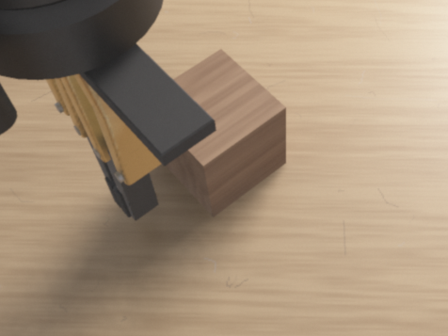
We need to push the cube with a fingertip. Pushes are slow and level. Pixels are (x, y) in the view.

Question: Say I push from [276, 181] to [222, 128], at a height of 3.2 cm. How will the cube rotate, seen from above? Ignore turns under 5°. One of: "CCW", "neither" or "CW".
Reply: neither
